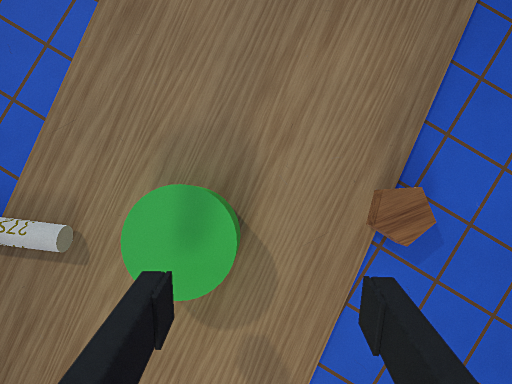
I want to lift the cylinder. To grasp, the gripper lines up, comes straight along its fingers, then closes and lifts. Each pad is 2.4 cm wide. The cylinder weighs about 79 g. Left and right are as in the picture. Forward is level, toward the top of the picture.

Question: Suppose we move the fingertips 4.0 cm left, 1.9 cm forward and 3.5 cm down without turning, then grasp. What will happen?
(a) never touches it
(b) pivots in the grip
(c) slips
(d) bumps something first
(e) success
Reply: e

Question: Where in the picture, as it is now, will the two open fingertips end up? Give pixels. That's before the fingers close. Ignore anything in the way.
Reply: [119, 240] and [268, 243]

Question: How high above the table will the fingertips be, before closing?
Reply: 1.9 cm

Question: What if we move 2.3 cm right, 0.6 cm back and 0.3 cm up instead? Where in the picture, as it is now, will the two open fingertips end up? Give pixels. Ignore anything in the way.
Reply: [224, 310] and [415, 315]

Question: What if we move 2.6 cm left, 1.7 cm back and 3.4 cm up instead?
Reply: [68, 376] and [314, 383]
